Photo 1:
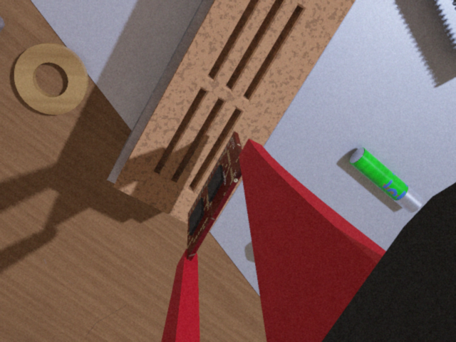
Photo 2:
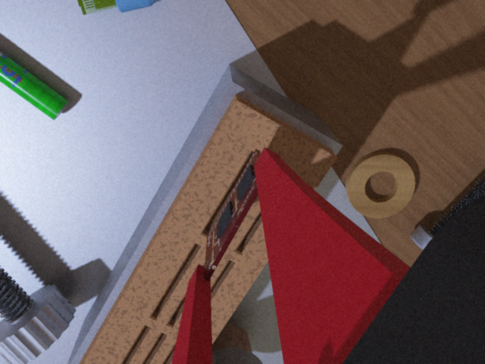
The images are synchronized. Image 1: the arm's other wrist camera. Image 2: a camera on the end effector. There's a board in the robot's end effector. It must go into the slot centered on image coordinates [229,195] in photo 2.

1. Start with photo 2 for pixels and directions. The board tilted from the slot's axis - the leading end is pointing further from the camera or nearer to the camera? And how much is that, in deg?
Further, 3°
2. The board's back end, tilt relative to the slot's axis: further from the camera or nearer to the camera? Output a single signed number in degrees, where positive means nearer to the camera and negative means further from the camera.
3
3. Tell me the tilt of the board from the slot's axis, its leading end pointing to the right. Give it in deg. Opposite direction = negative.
1
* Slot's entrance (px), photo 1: (213, 151)
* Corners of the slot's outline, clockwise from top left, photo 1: (235, 108), (241, 111), (193, 192), (187, 189)
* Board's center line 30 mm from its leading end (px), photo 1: (215, 213)
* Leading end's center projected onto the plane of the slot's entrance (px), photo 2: (231, 182)
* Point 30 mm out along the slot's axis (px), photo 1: (215, 180)
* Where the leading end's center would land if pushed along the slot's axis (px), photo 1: (211, 163)
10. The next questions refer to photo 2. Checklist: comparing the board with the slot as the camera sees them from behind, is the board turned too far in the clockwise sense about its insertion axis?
No
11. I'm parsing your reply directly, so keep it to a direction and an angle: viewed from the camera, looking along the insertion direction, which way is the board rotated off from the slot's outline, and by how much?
counterclockwise 2°
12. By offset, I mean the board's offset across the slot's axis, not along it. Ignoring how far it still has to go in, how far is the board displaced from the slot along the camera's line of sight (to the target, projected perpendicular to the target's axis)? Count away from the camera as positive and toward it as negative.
-5 mm
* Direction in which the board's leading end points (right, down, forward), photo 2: [-0.03, -0.30, 0.95]
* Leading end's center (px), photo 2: (232, 194)
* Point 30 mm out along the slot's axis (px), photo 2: (231, 230)
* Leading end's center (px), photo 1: (212, 174)
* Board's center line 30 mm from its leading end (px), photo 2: (234, 228)
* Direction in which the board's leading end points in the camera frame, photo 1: [-0.06, -0.40, 0.92]
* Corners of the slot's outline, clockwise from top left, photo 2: (252, 151), (258, 154), (207, 236), (202, 233)
